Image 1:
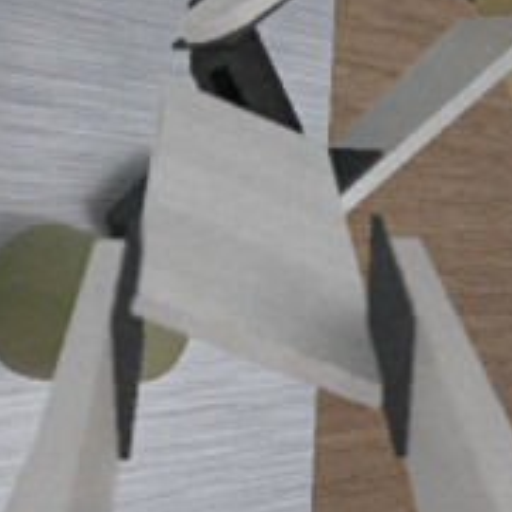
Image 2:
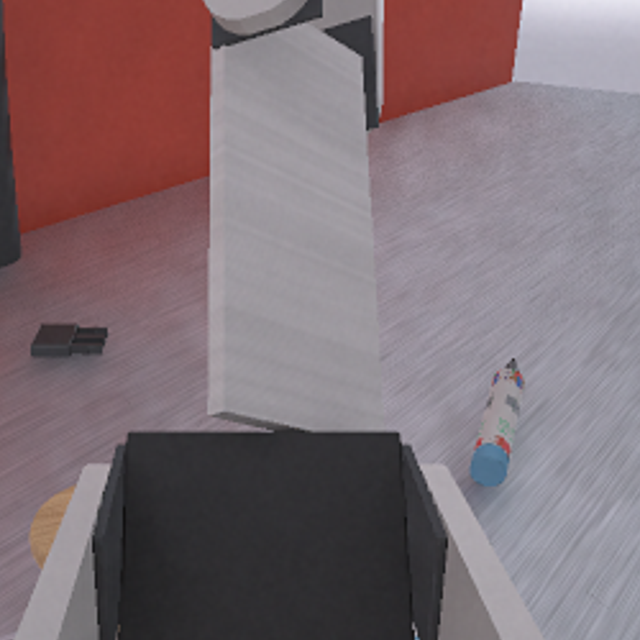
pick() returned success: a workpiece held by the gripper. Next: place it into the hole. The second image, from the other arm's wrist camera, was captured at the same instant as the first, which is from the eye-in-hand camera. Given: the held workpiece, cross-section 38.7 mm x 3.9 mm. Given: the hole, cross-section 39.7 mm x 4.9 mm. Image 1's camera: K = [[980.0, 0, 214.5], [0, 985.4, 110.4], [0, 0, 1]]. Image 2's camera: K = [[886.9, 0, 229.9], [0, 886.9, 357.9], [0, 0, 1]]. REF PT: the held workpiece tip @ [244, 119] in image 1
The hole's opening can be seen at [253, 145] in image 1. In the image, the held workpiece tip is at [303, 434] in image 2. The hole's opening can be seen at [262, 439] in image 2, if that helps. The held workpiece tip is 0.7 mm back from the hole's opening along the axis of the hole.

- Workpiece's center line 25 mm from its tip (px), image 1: [247, 165]
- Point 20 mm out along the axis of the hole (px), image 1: [257, 183]
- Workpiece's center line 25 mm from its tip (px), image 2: [299, 300]
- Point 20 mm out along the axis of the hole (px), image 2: [261, 331]
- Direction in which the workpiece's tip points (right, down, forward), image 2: [0.00, 0.94, -0.34]
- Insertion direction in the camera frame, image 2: [0.00, 0.94, -0.34]
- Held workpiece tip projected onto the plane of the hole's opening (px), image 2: [303, 438]
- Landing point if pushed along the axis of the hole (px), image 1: [244, 117]
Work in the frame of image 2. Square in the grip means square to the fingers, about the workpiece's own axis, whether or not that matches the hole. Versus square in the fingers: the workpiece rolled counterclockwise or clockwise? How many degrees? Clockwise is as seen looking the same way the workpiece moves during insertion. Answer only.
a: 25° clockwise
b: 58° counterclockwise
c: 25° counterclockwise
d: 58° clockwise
a
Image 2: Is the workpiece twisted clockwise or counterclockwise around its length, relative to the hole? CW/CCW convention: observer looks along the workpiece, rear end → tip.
Counterclockwise
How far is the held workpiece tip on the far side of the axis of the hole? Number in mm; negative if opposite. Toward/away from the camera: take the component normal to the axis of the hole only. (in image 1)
-7
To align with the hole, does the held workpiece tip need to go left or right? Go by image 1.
Right
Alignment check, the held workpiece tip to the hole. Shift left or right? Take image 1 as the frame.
Right
